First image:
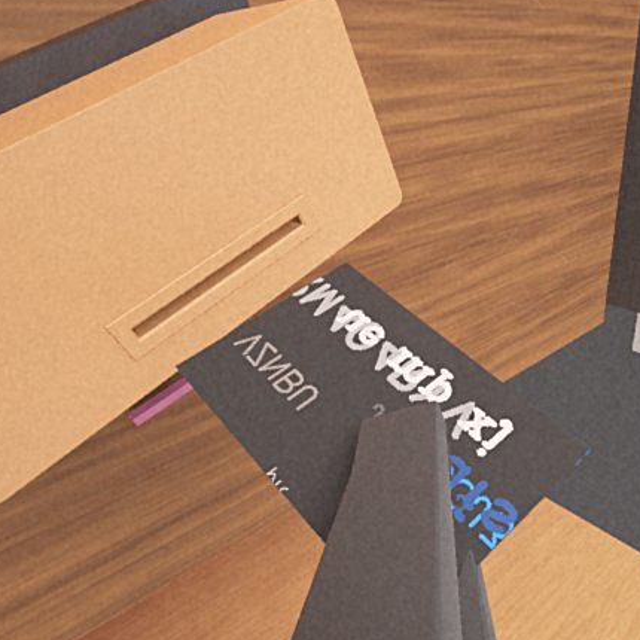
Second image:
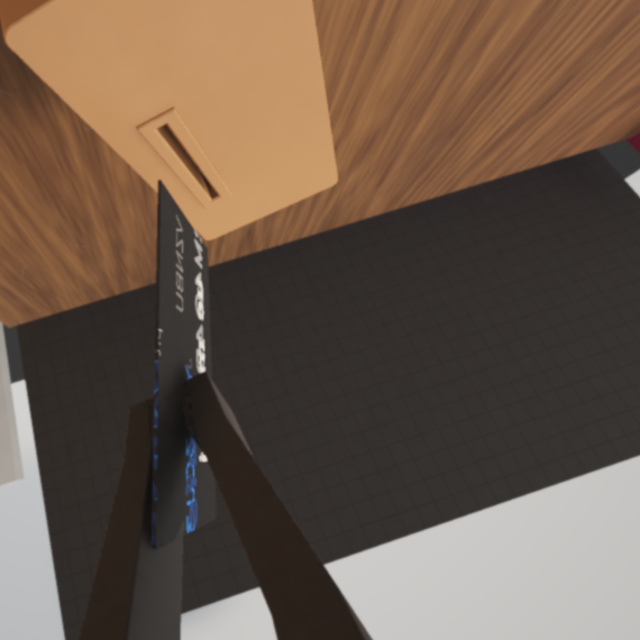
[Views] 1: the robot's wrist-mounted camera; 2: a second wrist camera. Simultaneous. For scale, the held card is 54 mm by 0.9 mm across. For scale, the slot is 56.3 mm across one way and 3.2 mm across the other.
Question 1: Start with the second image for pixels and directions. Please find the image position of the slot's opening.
(192, 168)
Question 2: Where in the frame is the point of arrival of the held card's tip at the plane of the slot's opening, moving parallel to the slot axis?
(171, 178)
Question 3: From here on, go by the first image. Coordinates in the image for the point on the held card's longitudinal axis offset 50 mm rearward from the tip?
(388, 424)
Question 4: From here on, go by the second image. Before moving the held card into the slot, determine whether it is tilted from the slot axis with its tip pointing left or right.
right
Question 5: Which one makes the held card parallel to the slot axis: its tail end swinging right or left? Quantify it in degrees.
right, 17°
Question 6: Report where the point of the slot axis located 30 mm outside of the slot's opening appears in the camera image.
(223, 246)
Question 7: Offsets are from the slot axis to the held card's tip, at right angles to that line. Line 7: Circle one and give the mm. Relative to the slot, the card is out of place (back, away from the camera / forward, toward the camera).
Back, away from the camera, 1.2 mm
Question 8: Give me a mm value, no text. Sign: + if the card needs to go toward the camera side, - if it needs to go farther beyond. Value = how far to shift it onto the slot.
1.2
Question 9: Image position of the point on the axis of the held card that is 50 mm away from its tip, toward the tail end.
(188, 379)
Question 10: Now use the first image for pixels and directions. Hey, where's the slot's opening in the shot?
(224, 273)
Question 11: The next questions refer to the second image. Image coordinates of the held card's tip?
(186, 219)
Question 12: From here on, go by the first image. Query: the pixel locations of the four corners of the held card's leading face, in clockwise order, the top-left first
(179, 362), (341, 264), (342, 266), (181, 364)
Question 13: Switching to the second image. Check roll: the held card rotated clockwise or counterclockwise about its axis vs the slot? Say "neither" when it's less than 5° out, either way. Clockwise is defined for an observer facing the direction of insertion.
neither
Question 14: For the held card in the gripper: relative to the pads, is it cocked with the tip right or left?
right
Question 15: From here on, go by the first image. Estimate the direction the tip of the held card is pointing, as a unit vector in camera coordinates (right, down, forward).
[-0.69, -0.57, 0.45]
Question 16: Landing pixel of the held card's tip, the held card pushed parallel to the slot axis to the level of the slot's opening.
(238, 296)
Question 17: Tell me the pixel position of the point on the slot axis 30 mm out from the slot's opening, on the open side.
(279, 299)
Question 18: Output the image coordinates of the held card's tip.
(267, 310)
